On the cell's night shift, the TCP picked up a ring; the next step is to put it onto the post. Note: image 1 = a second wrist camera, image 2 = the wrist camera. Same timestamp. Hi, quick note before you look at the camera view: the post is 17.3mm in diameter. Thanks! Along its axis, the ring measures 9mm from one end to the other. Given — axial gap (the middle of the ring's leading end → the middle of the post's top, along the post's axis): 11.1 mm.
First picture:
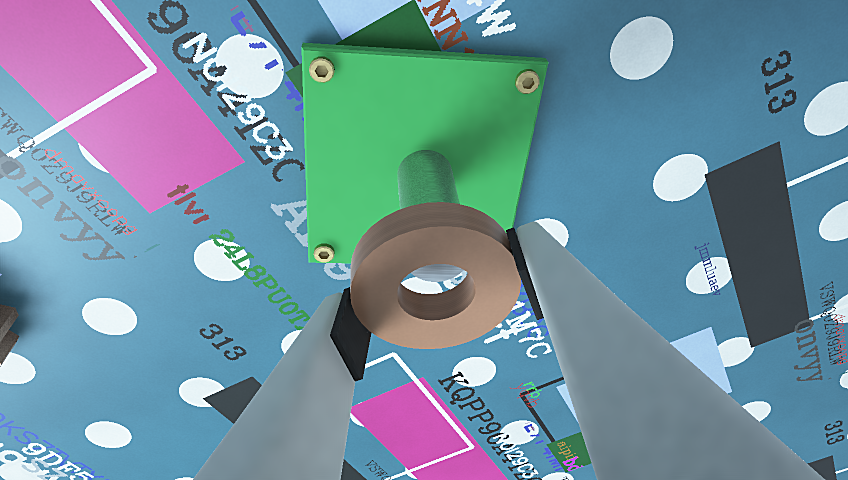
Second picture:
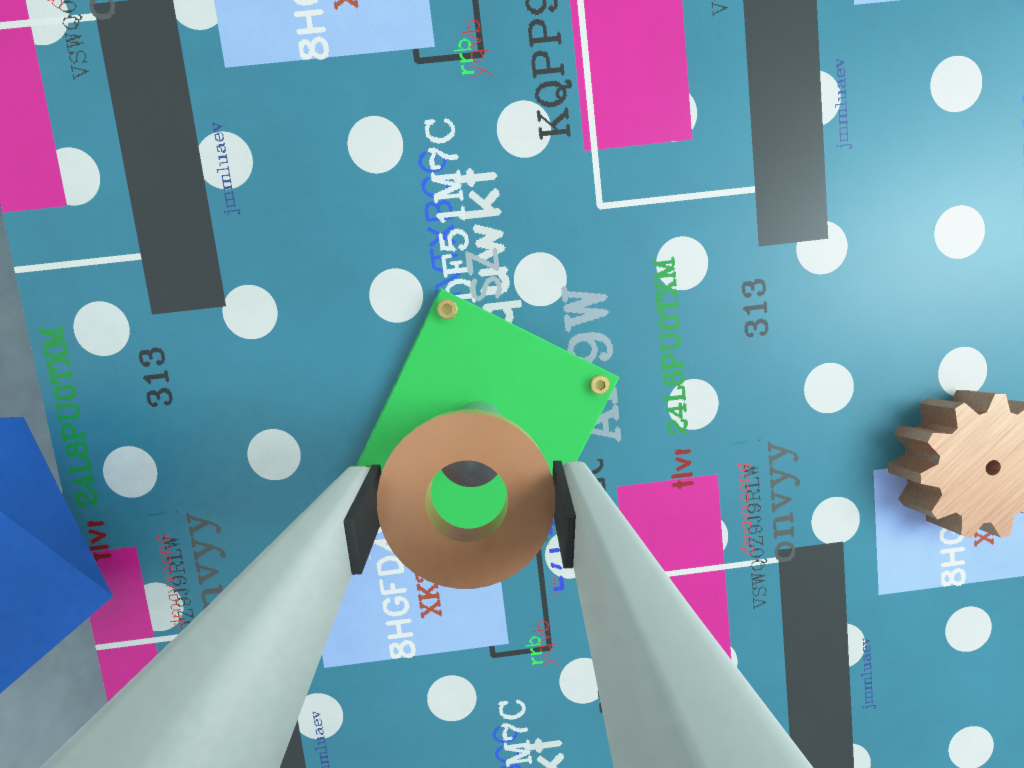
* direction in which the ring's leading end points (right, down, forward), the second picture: [-0.05, -0.03, 1.00]
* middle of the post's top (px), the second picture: (470, 454)
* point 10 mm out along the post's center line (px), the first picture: (441, 281)
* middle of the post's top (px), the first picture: (437, 256)
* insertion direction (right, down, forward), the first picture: [-0.08, -0.58, 0.81]

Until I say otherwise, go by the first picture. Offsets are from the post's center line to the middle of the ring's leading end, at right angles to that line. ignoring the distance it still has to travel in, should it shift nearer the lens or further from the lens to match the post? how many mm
further from the lens, 5.8 mm

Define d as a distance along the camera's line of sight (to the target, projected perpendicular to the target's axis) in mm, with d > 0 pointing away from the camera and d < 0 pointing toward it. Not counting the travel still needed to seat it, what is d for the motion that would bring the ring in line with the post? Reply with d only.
5.8

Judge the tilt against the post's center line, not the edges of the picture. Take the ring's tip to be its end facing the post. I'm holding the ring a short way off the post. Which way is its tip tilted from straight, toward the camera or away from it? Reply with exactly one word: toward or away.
toward

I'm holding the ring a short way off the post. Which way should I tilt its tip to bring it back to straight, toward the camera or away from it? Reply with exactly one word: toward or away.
away
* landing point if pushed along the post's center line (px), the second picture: (471, 477)
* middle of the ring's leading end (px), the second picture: (469, 490)
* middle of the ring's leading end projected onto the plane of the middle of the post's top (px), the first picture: (428, 239)
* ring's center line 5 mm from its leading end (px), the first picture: (434, 281)
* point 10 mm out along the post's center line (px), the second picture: (468, 464)
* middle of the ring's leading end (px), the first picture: (432, 267)
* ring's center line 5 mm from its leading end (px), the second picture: (467, 496)
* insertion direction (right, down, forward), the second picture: [-0.03, -0.09, 1.00]
